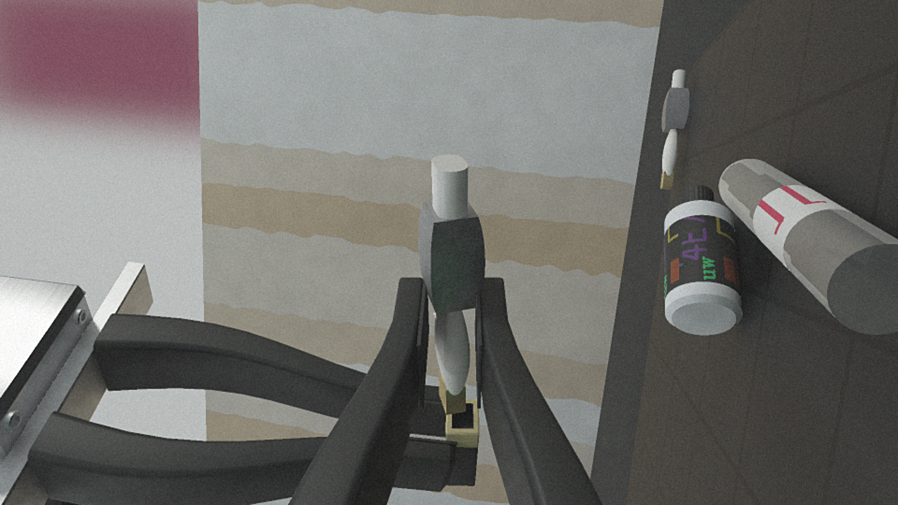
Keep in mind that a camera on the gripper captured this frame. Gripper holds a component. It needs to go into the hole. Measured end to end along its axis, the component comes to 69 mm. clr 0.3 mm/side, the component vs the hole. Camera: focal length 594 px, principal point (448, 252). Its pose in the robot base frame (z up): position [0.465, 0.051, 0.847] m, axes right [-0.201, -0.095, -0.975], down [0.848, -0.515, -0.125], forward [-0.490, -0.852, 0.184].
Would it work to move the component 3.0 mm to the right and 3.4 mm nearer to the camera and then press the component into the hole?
Not yet. That move goes the wrong way. Swing the component's back end 11° nearer to the camera, pivoting on its tip. Turn it 16° clockwise, as seen from its back end. Shift the component 3.0 mm to the right and 3.4 mm further from the camera. Then slide it straight in.
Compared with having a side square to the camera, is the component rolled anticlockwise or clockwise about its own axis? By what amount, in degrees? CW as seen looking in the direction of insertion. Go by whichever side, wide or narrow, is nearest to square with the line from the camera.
Anticlockwise, 15°
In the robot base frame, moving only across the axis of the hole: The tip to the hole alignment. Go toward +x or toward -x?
-x
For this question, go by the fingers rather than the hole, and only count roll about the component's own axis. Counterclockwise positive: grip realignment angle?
-16°
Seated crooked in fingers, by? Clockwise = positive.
-16°
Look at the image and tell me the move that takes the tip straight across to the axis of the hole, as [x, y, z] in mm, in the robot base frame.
[-3.6, -1.3, -2.3]
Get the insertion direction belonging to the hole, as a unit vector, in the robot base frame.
[0.31, -0.95, 0.04]
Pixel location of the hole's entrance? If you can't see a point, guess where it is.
(462, 415)
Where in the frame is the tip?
(452, 403)
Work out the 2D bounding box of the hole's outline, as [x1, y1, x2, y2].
[451, 403, 473, 428]
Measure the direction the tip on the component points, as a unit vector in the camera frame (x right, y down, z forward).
[0.01, 0.86, 0.51]
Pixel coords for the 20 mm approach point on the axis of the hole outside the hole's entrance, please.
(464, 372)
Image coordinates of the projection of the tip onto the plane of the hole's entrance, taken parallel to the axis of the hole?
(451, 425)
